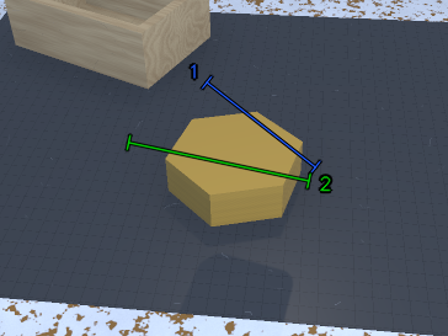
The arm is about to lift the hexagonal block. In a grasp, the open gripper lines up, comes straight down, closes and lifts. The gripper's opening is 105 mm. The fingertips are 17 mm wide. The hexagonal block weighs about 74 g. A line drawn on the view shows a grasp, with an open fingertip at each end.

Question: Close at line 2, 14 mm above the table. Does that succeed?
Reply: Yes.
